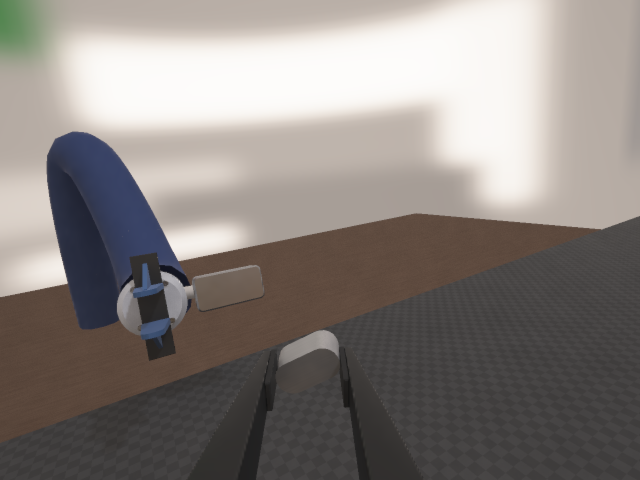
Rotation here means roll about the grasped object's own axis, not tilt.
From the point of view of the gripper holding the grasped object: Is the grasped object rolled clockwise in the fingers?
no
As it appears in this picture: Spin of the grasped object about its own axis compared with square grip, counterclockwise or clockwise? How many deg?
counterclockwise, 26°
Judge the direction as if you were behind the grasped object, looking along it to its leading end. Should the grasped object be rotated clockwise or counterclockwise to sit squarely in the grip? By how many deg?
clockwise, 26°
